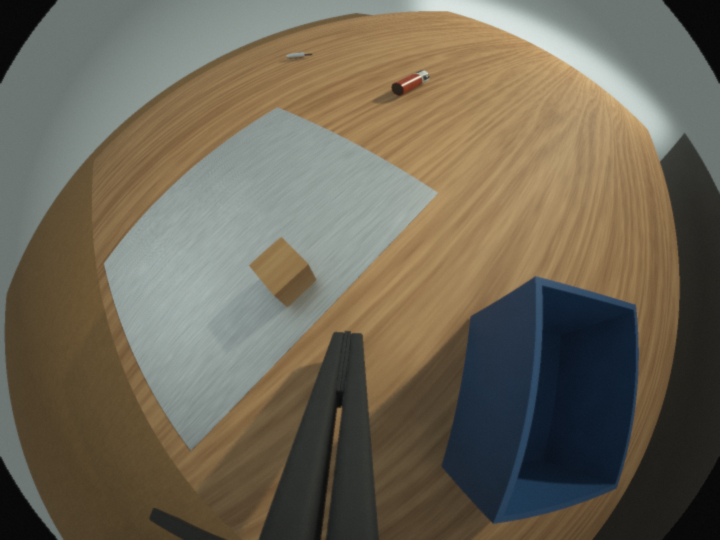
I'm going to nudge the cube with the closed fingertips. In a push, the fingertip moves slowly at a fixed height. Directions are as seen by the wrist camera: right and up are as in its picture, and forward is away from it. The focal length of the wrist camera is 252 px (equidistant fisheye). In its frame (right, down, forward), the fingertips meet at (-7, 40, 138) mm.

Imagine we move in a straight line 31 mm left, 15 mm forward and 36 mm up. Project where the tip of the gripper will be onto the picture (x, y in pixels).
(298, 275)

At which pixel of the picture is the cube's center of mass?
(283, 273)

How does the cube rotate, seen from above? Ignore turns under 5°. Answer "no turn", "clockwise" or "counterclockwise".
counterclockwise
